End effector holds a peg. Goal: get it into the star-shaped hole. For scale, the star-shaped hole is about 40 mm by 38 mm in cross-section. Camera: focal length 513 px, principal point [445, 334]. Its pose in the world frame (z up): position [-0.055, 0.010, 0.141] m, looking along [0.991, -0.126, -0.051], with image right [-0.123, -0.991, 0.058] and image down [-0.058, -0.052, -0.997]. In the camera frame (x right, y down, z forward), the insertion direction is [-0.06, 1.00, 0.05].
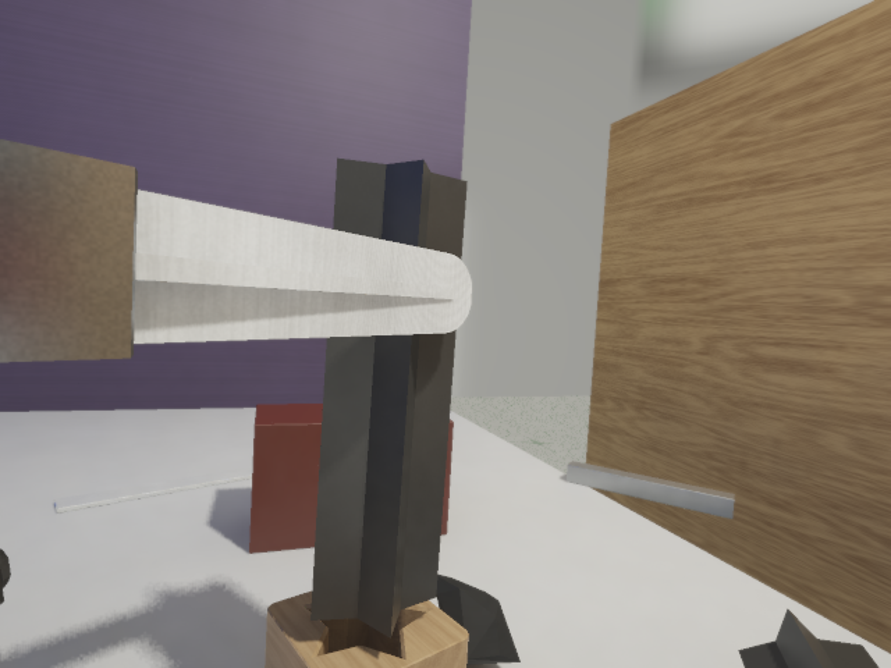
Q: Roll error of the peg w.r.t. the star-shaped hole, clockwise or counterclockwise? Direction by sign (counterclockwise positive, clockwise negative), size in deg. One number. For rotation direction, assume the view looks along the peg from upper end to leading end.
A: -15
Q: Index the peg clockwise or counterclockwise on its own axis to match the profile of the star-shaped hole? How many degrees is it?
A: counterclockwise, 15°
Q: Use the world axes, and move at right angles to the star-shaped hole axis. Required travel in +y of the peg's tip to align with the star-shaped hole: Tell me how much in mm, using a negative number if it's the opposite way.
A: 1.2
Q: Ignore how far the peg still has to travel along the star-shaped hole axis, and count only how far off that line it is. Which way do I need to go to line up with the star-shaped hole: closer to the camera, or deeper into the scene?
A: Deeper into the scene.
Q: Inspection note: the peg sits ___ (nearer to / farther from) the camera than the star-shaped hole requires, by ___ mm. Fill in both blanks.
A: Nearer to, 2.0 mm
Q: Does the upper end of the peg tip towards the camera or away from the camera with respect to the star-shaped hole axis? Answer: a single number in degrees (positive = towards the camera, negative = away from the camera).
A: 1
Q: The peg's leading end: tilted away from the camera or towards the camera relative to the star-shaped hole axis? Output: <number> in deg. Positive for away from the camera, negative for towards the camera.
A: 1
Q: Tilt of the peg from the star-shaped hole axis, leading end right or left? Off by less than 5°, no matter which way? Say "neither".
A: neither
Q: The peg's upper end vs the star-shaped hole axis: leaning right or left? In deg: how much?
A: right, 1°
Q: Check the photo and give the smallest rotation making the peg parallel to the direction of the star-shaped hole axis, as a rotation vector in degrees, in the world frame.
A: [-1, 1, 0]
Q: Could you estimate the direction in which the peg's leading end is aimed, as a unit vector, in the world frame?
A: [0.02, 0.01, -1.00]
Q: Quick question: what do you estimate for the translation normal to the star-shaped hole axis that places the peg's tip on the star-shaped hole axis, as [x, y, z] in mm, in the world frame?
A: [2.0, 1.2, 0.0]
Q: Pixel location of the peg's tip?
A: [370, 596]
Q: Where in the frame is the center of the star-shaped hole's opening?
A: [365, 619]
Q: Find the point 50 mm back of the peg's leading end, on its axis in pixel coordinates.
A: [381, 442]
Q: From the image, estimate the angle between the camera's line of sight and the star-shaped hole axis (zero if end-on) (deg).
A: 58°
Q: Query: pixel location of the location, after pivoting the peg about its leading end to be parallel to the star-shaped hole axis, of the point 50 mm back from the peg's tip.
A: [379, 441]
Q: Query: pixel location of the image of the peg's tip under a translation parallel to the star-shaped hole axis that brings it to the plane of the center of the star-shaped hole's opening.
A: [369, 623]
